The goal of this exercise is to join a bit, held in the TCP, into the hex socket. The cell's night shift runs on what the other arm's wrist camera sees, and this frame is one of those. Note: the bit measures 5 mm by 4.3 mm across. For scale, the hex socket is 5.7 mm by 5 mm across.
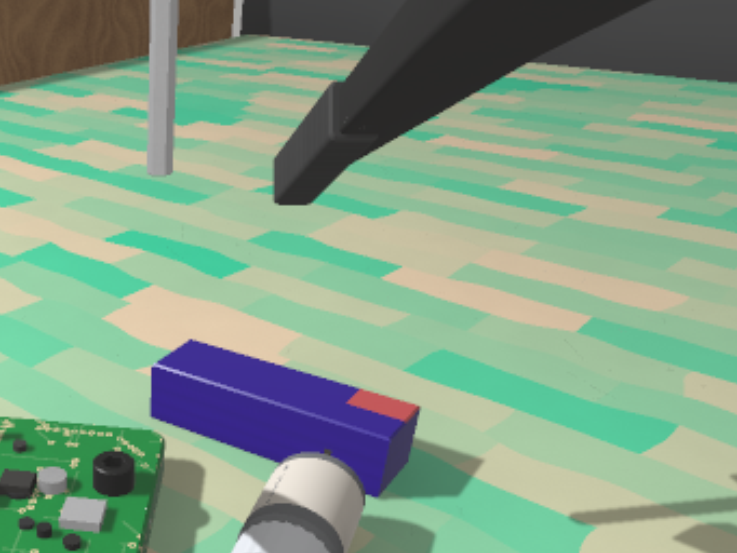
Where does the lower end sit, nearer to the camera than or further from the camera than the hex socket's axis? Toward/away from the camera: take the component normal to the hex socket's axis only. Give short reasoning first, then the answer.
Lower end at [159, 174], hex socket at [113, 461]
Gap along the axis ≈ 71.5 mm
Pushed straight in, it lands at [148, 476]
Its miss has a component of 14.6 px nearer to the camera
Scale that way ≈ 2.3 px/mm
Offset = 14.6 / 2.3 = 6.3 mm
Answer: Nearer
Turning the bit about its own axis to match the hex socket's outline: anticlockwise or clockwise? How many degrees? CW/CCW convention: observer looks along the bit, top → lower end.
Hard to tell from this view: probably between 34° clockwise and 5° anticlockwise. I'd look again from closer, or from another side.
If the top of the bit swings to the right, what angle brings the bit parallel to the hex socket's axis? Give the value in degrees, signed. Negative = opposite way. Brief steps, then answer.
Lower end at [159, 174]
20 mm back along its center line: [162, 61]
If it were straight, that would be at [163, 62]
The difference has a component of 0.7 px to the left
At about 5.53 px/mm, that's 0.7 / 5.53 = 0.1 mm
Its top leans asin(0.1 / 20) = 0° that way
Answer: 0
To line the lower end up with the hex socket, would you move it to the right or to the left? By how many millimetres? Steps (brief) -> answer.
Lower end at [159, 174], hex socket at [113, 461]
Gap along the axis ≈ 71.5 mm
Pushed straight in, it lands at [148, 476]
Its miss has a component of 35.2 px to the right
Scale that way ≈ 4.13 px/mm
Offset = 35.2 / 4.13 = 8.5 mm
Answer: Left, 8.5 mm
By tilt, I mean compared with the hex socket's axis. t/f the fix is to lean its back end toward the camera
true
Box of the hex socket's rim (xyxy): [102, 455, 124, 467]
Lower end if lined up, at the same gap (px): [116, 166]
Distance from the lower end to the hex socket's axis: 10.6 mm
